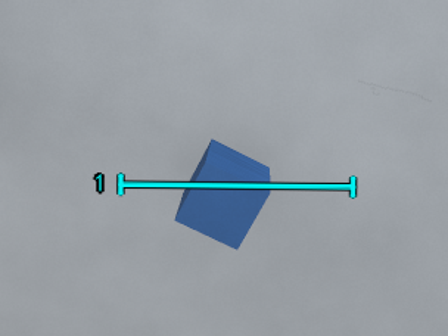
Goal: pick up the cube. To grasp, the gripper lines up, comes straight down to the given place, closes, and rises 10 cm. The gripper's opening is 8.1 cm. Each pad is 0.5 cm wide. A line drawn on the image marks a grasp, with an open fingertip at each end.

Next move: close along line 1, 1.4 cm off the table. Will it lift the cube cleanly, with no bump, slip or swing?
Yes.
